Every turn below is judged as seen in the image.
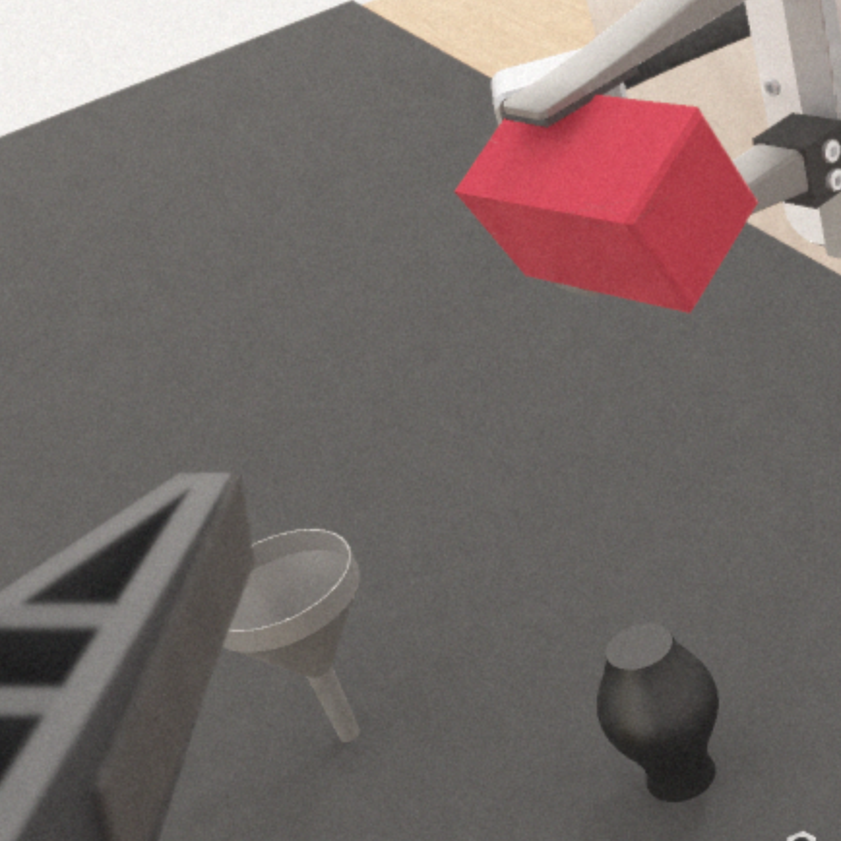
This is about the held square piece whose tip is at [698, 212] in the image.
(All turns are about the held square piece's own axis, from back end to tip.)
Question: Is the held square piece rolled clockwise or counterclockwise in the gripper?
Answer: Counterclockwise
